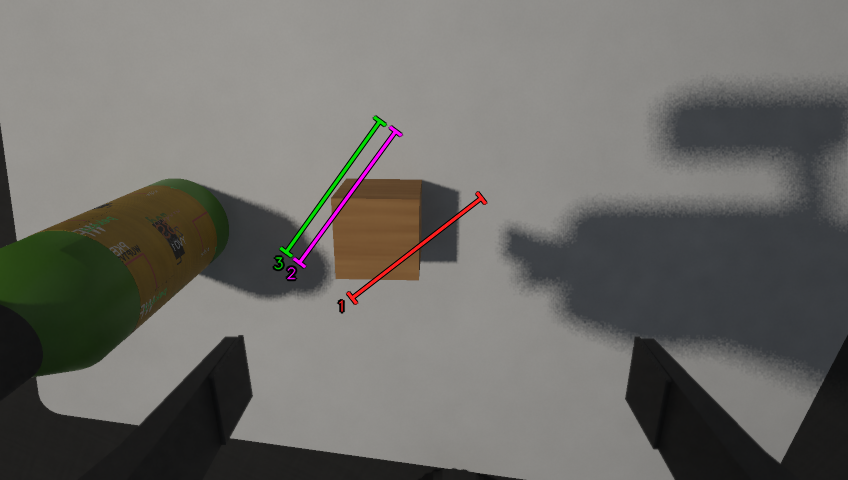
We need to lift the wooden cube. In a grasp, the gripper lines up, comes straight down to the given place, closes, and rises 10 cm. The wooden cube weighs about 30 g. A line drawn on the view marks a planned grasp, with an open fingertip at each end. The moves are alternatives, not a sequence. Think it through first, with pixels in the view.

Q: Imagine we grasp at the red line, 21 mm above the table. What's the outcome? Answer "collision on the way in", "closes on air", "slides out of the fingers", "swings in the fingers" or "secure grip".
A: Open fingertips: (352, 298) and (481, 198)
Way in: clear.
The fingers overlap it by 16 mm from their tips.
They meet a corner or a slope.
That's too steep for friction to hold.
Answer: slides out of the fingers

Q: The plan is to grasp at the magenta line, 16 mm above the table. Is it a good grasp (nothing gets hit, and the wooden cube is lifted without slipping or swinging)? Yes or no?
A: Open fingertips: (299, 262) and (395, 131)
Way in: clear.
The fingers overlap it by 21 mm from their tips.
They meet a corner or a slope.
That's too steep for friction to hold.
Answer: No
